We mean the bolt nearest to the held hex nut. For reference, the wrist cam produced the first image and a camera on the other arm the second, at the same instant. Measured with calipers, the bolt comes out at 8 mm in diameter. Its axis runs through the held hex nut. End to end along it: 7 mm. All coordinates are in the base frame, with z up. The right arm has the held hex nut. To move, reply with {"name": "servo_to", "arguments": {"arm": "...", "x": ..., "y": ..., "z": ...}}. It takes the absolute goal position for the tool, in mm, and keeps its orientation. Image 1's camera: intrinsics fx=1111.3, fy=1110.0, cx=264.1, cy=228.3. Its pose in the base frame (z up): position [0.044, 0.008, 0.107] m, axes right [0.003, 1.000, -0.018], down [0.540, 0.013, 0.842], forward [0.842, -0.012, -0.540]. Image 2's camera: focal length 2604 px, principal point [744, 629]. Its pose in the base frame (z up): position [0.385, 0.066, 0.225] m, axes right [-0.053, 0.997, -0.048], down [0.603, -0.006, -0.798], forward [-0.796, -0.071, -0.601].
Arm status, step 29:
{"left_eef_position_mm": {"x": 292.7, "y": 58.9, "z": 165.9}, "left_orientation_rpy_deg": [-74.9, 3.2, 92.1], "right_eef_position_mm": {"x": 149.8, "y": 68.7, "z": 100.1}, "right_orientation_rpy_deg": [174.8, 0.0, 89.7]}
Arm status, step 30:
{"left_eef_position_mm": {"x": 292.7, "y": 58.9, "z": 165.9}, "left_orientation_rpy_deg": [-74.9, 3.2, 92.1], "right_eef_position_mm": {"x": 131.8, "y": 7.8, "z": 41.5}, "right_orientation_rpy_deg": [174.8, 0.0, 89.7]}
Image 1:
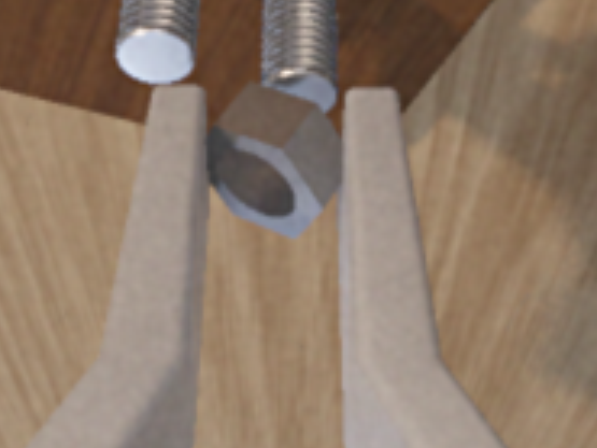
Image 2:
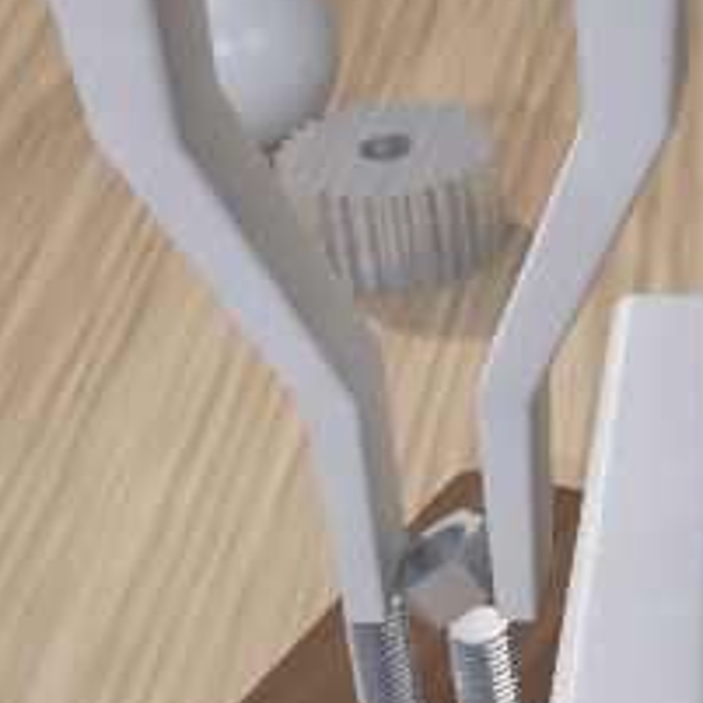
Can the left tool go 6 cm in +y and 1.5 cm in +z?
{"name": "servo_to", "arguments": {"arm": "left", "x": 292.7, "y": 118.9, "z": 180.9}}
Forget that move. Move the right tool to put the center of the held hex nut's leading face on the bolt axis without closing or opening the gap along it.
{"name": "servo_to", "arguments": {"arm": "right", "x": 131.9, "y": 8.6, "z": 41.5}}
